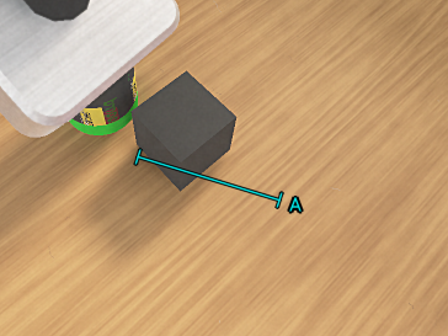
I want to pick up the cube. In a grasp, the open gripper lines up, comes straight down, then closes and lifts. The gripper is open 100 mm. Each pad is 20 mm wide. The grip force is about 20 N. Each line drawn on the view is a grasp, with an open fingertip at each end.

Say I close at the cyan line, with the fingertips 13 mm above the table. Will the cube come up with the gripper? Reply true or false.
false
